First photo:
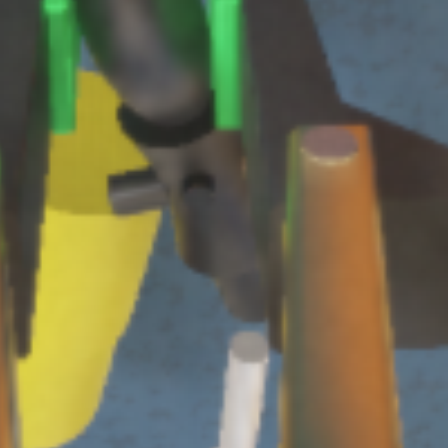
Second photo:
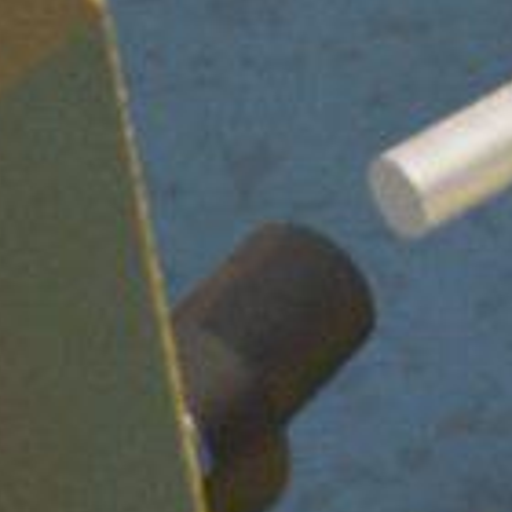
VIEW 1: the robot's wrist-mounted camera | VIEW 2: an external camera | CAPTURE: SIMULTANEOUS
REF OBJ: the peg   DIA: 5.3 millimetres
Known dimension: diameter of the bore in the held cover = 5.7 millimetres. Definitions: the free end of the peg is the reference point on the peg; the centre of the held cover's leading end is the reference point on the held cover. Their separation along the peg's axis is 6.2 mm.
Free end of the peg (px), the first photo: [249, 347]
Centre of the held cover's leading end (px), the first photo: [257, 294]
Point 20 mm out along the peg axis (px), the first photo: [262, 247]
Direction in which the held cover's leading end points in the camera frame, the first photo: [0.29, 0.76, 0.58]
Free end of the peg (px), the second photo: [397, 197]
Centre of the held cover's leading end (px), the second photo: [311, 286]
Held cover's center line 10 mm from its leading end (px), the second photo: [220, 379]
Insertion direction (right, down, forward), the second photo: [0.75, -0.47, 0.46]
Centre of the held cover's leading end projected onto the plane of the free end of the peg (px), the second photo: [391, 242]
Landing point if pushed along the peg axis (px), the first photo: [254, 323]
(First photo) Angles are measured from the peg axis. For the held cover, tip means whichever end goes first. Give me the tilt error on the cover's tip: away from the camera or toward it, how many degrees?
Away from the camera, 6°
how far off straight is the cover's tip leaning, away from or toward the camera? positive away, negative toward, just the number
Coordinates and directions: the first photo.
+6°
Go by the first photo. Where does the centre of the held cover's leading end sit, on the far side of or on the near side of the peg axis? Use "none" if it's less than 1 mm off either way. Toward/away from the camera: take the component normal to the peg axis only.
Far side
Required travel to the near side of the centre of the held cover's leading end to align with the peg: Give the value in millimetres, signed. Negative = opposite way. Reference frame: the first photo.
4
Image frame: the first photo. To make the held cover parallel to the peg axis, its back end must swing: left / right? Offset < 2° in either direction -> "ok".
Right
